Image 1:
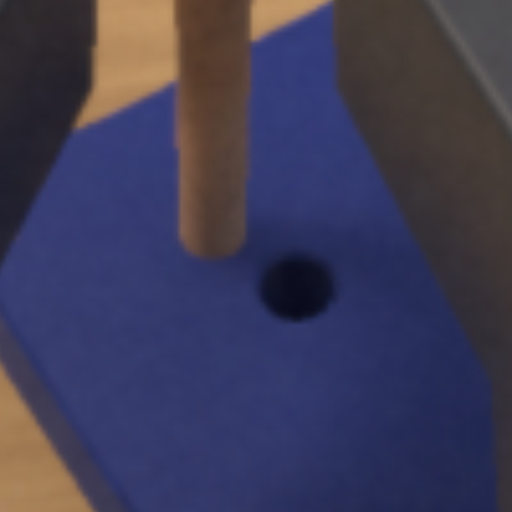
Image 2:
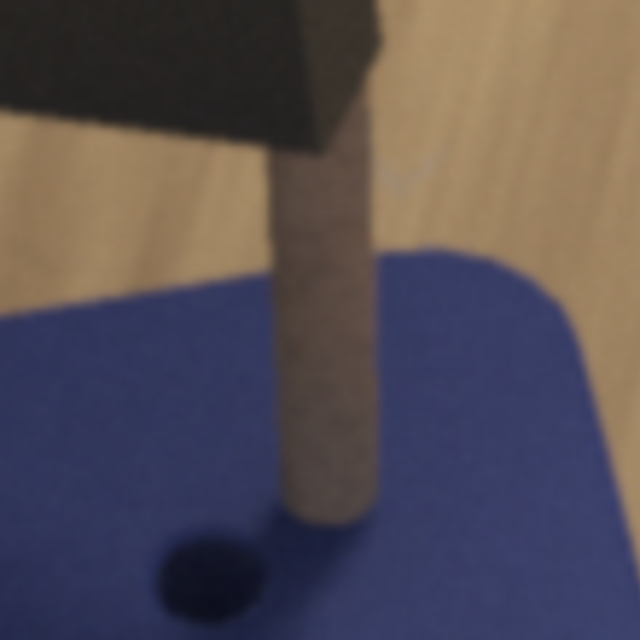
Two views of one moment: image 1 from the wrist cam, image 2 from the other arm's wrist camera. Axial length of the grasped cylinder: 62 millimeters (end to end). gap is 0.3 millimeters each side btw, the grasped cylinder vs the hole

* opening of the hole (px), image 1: (296, 286)
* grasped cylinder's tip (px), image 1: (212, 232)
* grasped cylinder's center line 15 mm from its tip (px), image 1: (213, 117)
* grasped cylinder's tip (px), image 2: (329, 485)
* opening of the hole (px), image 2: (208, 575)
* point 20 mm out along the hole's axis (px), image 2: (174, 278)
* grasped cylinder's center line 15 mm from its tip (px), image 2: (322, 267)
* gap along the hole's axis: 1.3 mm
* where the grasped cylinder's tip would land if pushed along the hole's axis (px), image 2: (331, 504)
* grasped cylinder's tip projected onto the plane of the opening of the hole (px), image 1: (212, 240)
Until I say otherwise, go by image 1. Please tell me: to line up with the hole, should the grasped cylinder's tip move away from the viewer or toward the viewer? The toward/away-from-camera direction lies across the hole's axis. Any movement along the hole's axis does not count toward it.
toward
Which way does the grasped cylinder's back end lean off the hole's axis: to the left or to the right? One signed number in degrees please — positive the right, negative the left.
0
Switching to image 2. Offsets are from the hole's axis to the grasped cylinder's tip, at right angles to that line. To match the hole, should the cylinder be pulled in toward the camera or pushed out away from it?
Pulled in
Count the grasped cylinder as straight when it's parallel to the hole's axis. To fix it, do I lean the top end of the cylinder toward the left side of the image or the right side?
Left side
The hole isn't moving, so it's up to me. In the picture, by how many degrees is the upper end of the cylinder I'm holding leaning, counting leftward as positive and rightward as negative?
-2°
